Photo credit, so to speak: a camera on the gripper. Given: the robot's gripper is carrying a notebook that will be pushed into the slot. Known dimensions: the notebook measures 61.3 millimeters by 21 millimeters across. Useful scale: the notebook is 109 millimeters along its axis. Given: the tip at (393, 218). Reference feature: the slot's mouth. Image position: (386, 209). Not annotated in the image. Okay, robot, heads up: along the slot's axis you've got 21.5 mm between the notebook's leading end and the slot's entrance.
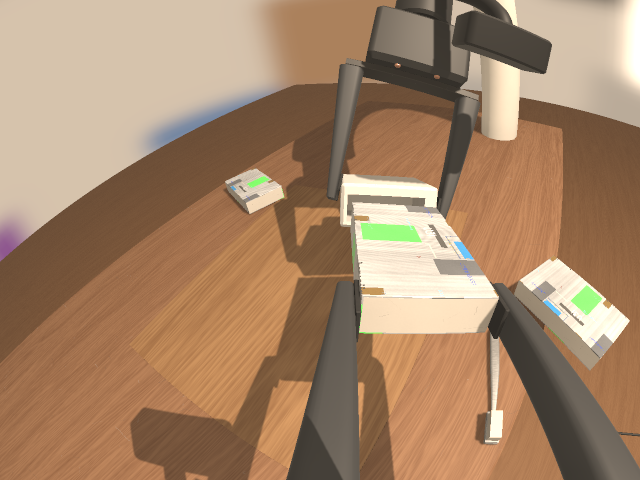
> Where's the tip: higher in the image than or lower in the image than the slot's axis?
Lower
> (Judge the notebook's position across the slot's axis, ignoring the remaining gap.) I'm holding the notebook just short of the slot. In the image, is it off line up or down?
down
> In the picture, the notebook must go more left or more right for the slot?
More left
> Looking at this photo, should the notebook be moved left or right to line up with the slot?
It should be moved left.
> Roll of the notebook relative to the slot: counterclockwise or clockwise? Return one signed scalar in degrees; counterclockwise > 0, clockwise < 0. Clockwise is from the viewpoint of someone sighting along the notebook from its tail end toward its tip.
-0.9
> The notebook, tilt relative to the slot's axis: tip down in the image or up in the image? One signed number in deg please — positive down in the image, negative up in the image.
-9.1
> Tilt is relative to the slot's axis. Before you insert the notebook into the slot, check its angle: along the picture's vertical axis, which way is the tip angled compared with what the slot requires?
Up
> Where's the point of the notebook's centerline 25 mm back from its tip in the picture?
(399, 232)
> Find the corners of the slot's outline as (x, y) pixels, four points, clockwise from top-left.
(347, 194), (425, 198), (422, 224), (346, 221)
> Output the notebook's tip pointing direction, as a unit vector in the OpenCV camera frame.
[0.06, -0.44, 0.89]
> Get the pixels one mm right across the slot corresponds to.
1.2
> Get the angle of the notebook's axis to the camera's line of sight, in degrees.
24.2
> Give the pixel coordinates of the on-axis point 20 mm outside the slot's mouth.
(390, 215)
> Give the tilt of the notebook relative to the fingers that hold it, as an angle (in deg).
0.0
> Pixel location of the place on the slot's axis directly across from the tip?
(390, 215)
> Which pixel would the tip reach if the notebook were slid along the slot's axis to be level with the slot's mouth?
(389, 211)
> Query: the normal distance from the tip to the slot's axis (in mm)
2.9
